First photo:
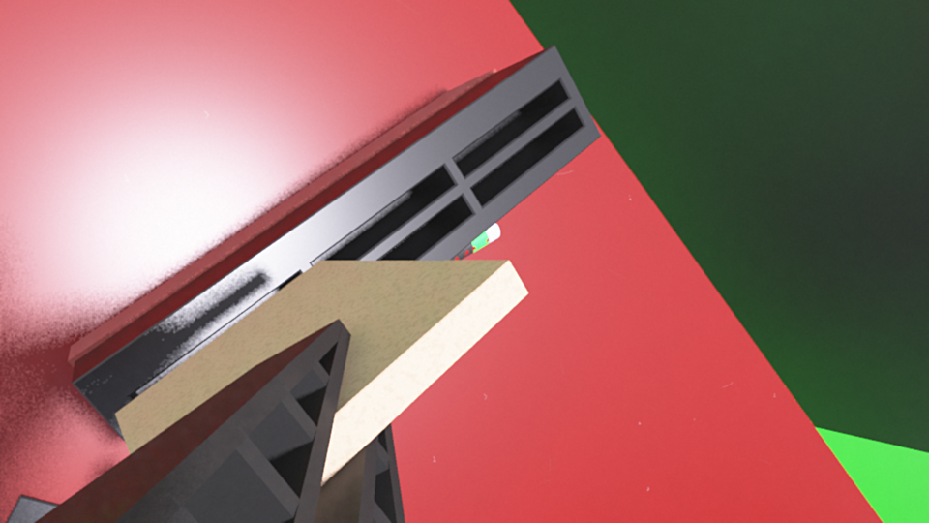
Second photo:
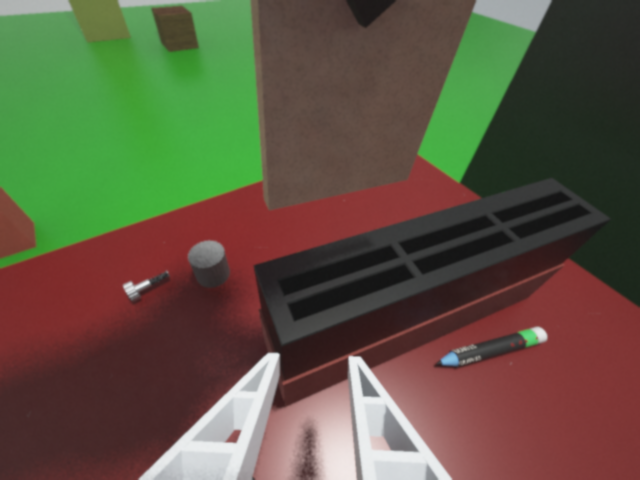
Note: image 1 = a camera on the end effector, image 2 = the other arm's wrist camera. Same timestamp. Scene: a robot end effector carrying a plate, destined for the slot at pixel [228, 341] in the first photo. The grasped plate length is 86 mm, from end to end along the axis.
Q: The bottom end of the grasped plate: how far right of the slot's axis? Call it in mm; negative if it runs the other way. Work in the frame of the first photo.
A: -7
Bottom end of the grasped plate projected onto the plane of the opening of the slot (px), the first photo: (206, 326)
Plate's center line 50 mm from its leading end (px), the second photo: (366, 42)
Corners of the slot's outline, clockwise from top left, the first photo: (129, 397), (300, 271), (314, 292), (148, 418)
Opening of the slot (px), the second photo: (342, 267)

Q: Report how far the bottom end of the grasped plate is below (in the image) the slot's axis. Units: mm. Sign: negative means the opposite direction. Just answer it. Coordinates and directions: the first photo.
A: -5

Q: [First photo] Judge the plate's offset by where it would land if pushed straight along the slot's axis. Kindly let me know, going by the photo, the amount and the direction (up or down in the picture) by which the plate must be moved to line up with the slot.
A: Down, 5 mm
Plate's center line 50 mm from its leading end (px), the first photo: (294, 369)
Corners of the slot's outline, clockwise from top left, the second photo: (278, 280), (391, 244), (399, 256), (284, 294)
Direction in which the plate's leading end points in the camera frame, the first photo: [-0.52, 0.00, 0.85]
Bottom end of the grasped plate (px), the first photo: (233, 341)
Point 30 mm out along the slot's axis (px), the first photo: (248, 352)

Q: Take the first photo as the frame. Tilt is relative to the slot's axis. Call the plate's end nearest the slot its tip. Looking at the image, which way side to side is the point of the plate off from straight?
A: Left

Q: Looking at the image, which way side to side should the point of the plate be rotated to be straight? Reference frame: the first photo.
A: Right
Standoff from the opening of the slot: 43 mm
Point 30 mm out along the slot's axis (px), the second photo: (350, 224)
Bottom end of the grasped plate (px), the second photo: (340, 189)
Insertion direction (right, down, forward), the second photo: [-0.06, 0.66, 0.75]
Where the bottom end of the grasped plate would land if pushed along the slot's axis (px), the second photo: (330, 257)
